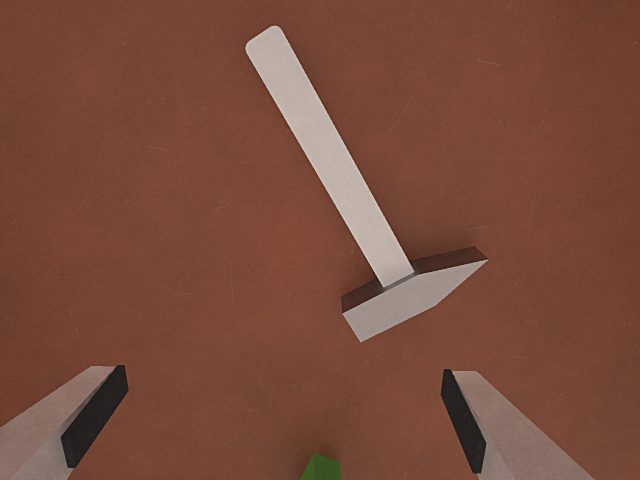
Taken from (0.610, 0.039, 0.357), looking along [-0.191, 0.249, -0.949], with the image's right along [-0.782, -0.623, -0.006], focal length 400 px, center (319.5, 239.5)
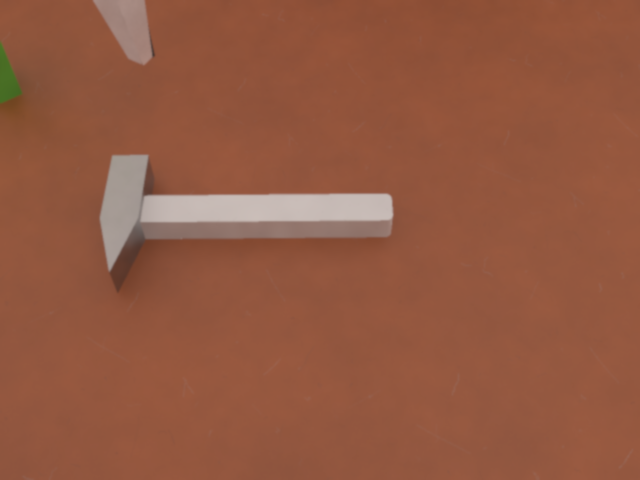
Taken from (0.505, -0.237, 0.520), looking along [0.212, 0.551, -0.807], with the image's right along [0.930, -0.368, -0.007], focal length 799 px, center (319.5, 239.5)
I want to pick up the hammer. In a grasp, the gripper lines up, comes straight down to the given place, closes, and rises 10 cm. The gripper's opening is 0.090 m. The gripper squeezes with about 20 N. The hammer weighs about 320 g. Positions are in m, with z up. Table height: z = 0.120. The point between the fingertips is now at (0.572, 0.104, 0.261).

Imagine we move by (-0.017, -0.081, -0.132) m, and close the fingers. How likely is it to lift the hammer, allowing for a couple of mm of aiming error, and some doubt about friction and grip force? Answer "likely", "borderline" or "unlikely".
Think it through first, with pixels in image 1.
Open fingertips: (336, 145) and (497, 147)
Their height above the table: 0.008 m
Way in: a finger hits the hammer at (333, 139).
Answer: unlikely

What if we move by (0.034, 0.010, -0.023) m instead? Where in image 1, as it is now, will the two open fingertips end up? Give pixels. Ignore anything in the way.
(53, 298) and (325, 301)

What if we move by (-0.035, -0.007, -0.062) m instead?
(268, 318) and (470, 320)

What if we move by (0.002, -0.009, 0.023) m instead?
(92, 412) and (492, 418)

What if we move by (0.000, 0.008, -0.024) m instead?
(148, 347) and (406, 350)

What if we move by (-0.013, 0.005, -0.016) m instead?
(175, 375) and (444, 379)

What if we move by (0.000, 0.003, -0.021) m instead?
(151, 344) and (417, 347)

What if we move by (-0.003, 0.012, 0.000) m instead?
(116, 408) and (421, 412)

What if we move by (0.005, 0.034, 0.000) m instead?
(57, 441) and (351, 445)
